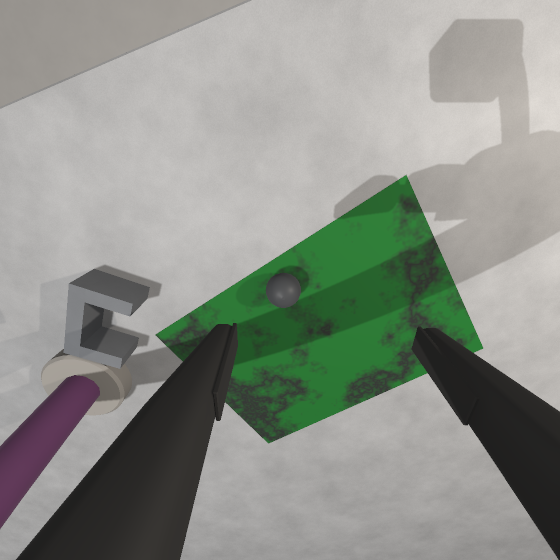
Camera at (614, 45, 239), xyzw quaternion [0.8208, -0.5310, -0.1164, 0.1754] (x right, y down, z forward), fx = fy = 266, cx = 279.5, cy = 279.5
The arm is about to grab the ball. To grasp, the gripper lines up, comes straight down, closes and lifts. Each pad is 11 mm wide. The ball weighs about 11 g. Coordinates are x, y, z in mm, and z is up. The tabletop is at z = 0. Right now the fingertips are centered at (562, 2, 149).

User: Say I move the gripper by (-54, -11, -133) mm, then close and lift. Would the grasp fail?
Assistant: No
